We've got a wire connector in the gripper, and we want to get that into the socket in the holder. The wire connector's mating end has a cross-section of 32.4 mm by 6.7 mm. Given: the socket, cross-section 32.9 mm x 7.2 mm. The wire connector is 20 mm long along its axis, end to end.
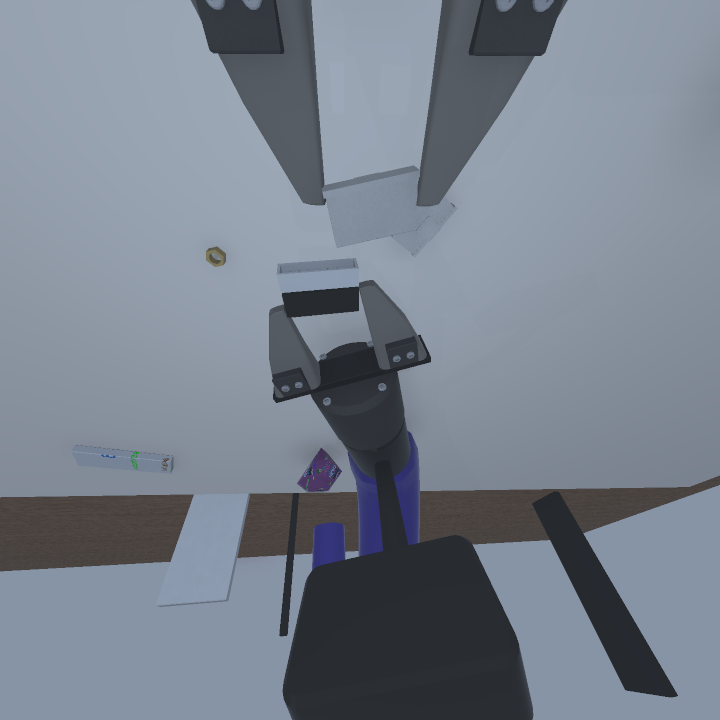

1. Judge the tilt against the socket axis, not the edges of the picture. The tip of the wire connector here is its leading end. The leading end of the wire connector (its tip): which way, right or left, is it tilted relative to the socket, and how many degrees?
Right, 8°
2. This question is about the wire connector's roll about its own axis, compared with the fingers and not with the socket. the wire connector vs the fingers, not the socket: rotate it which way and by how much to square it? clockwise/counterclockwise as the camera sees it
clockwise, 11°
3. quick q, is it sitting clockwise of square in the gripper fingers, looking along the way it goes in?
no
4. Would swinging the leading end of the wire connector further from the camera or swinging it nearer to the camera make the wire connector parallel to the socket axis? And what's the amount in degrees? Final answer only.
Nearer, 1 degree
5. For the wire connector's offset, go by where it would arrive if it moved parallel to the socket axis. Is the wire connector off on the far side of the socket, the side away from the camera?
No
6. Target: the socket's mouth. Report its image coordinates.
(317, 265)
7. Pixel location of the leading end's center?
(375, 235)
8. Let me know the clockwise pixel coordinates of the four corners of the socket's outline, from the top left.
(280, 264), (353, 259), (355, 267), (279, 273)
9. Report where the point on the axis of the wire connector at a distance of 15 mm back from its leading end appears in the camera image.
(370, 194)
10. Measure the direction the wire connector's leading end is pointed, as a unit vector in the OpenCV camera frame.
[0.14, 0.65, 0.74]
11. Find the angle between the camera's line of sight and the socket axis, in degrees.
63 degrees
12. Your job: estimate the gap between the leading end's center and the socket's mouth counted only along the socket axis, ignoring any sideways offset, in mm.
13.4 mm
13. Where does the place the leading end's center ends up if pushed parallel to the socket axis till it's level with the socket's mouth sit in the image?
(373, 267)
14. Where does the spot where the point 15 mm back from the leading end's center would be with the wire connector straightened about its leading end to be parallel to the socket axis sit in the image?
(376, 193)
